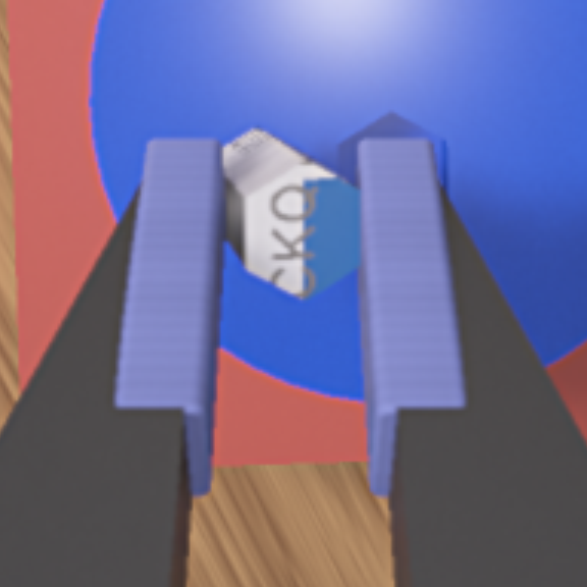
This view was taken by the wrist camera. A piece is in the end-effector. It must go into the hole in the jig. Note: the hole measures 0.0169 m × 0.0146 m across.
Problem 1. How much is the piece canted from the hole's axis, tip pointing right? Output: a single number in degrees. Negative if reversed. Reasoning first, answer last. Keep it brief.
Tip at (257, 184)
20 mm back along its center line: (290, 215)
If it were straight, that would be at (252, 217)
The difference has a component of 37.8 px right
At about 9.12 px/mm, that's 37.8 / 9.12 = 4.1 mm
Its back end leans asin(4.1 / 20) = 12° that way, so its tip points left
So: -12
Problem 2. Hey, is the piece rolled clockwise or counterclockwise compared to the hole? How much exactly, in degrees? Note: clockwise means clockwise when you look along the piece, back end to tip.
2° clockwise
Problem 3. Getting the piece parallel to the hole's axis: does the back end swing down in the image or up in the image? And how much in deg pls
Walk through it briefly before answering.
Tip at (257, 184)
20 mm back along its center line: (290, 215)
If it were straight, that would be at (252, 217)
The difference has a component of 1.6 px up in the image
At about 9.13 px/mm, that's 1.6 / 9.13 = 0.2 mm
Its back end leans asin(0.2 / 20) = 1° that way, so its tip points down in the image
So: 1° down
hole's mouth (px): (393, 174)
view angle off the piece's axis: 14°
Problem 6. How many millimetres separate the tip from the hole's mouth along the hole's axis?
Unclear from nearly end-on: roughly 0 to 13 mm. A side view would help.
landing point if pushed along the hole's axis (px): (259, 173)
